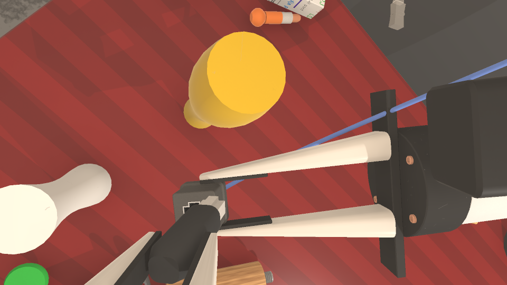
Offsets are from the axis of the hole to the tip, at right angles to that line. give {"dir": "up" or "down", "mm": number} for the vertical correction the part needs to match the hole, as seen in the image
{"dir": "down", "mm": 7.3}

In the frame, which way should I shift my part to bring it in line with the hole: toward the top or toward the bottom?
bottom

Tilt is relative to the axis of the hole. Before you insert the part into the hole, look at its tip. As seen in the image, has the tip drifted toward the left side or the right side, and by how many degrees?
The right side, 5 degrees

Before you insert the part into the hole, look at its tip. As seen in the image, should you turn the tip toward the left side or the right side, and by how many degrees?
The left side, 5 degrees

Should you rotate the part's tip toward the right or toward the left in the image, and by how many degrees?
Toward the left, 5°

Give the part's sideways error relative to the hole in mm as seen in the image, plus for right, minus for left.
+13.0 mm

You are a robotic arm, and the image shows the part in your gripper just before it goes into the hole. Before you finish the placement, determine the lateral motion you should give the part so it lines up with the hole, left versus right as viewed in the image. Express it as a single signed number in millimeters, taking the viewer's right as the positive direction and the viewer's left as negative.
-13.0 mm

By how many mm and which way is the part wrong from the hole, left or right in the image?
13.0 mm right

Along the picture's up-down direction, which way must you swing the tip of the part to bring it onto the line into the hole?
Downward

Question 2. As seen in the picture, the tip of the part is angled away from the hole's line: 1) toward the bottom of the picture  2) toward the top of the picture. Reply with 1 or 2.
2

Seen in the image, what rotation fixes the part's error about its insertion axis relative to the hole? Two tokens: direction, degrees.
anticlockwise 5

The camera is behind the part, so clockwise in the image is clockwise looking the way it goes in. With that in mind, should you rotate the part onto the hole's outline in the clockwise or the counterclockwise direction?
Rotate it in the counterclockwise direction.

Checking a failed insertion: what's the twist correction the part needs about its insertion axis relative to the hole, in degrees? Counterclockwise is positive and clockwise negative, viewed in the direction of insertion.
5°
